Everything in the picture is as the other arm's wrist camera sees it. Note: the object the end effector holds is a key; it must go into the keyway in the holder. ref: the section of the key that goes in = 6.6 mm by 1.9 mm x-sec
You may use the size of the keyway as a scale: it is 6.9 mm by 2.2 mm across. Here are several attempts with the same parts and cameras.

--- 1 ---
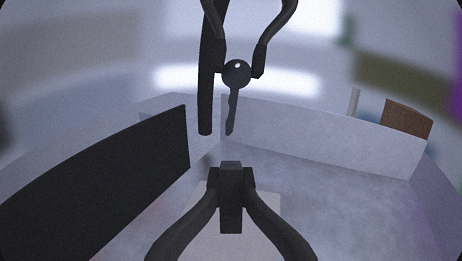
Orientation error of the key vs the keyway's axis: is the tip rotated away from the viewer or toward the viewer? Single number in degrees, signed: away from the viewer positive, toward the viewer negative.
7
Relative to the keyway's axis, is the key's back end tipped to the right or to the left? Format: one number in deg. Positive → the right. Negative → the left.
8
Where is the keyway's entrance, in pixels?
(230, 165)
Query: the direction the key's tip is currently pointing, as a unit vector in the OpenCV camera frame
[-0.14, 0.98, 0.13]

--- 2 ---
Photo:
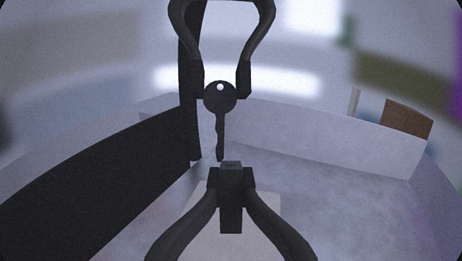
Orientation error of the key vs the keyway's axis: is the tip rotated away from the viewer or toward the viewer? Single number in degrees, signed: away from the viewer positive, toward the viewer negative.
14
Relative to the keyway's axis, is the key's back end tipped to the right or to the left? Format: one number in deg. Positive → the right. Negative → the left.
1
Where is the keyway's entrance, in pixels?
(230, 165)
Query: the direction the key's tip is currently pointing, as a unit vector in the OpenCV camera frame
[-0.03, 0.97, 0.24]

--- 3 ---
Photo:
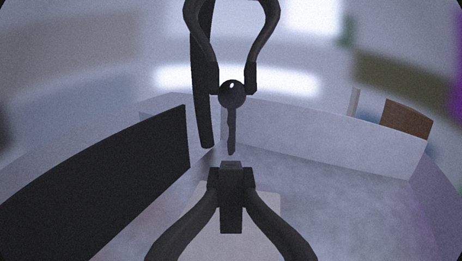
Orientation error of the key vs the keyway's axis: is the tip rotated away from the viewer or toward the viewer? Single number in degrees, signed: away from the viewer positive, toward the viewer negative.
3
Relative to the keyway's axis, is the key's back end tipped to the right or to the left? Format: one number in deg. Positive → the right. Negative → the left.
1
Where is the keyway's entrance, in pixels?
(230, 165)
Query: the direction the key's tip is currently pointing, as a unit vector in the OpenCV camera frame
[-0.02, 1.00, 0.06]

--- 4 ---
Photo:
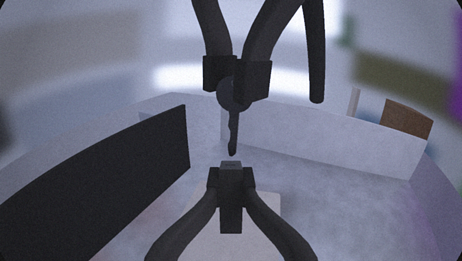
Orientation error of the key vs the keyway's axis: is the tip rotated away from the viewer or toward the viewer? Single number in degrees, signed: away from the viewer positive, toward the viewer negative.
30
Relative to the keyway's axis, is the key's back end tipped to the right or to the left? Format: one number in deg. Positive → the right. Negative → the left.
3
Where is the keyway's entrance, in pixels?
(230, 165)
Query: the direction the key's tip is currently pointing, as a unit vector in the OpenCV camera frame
[-0.05, 0.86, 0.50]

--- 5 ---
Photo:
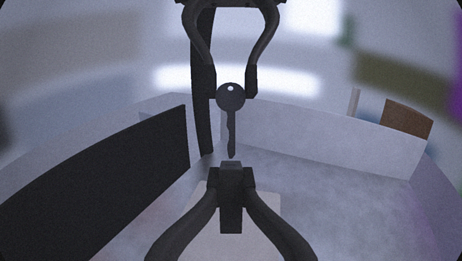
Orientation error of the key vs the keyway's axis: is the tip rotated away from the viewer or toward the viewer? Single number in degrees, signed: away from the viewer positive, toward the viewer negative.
0
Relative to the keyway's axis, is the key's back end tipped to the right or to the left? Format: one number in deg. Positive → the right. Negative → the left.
0
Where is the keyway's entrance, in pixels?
(230, 165)
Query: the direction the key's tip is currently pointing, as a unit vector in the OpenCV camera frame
[0.00, 1.00, 0.01]
